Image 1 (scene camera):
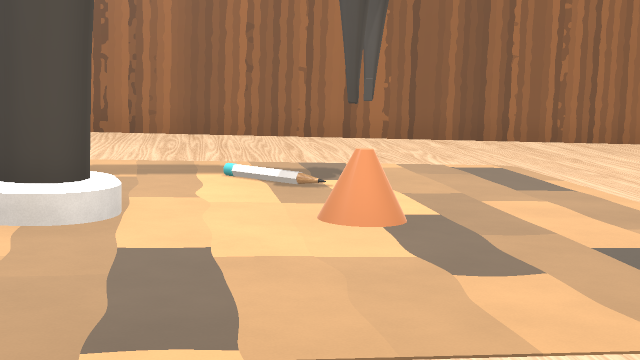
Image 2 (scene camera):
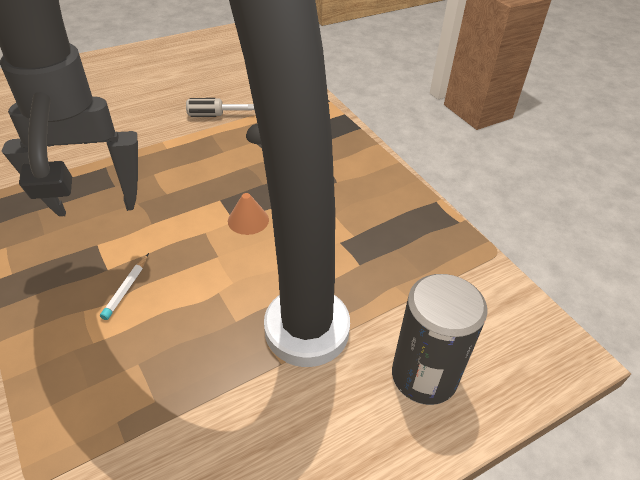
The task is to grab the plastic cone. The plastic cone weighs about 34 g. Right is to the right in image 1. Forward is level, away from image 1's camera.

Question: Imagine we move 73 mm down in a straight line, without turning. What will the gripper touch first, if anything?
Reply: The table
